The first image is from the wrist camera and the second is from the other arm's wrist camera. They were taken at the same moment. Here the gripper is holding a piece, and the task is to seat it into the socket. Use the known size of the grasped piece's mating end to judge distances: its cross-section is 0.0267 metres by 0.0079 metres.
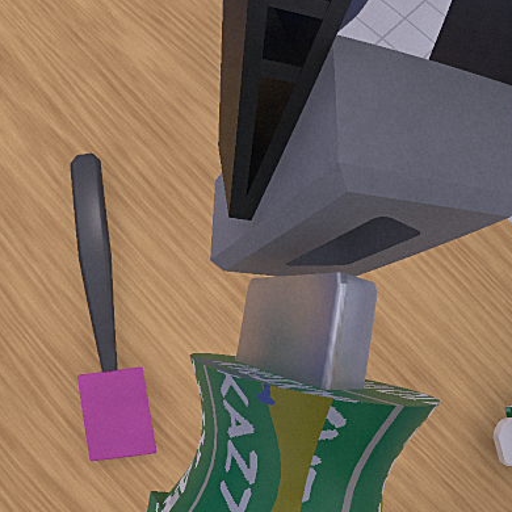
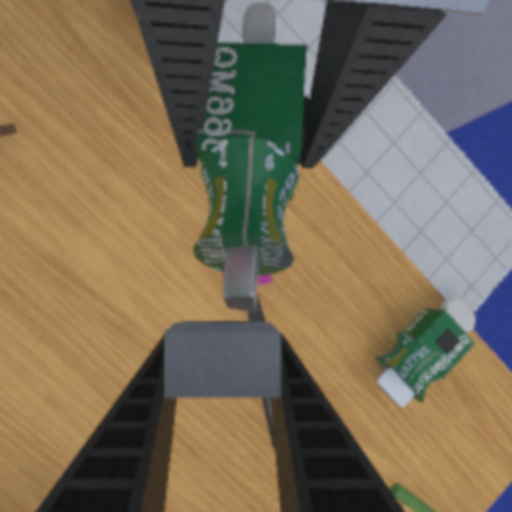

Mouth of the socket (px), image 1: [352, 248]
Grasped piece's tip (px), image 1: [313, 280]
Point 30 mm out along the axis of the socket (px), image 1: [346, 480]
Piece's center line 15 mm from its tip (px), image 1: [295, 396]
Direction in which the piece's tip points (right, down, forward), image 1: [0.17, -0.96, 0.24]
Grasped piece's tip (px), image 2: [239, 304]
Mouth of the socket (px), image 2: [221, 321]
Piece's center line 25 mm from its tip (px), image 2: [246, 211]
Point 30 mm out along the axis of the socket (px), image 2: [221, 203]
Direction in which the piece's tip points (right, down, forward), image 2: [-0.08, 0.99, -0.12]
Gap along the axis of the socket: 4.4 mm
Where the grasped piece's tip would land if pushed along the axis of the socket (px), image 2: [239, 321]
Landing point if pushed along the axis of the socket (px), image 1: [314, 247]
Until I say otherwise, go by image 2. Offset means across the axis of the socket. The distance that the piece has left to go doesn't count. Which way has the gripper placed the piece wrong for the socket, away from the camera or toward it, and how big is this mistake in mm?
Away from the camera, 1.8 mm.
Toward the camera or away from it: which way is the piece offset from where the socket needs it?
Away
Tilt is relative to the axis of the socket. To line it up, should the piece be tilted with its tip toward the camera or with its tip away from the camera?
Tilt it 7° with its tip away from the camera.
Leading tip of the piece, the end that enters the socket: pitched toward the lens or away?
Toward the lens
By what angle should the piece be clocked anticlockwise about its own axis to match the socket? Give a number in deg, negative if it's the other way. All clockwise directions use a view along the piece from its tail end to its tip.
4
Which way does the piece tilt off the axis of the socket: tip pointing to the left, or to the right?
Left
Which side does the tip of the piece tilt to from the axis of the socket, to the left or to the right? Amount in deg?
4 degrees left
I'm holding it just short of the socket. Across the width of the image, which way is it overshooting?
To the right.
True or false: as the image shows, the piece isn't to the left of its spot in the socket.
True
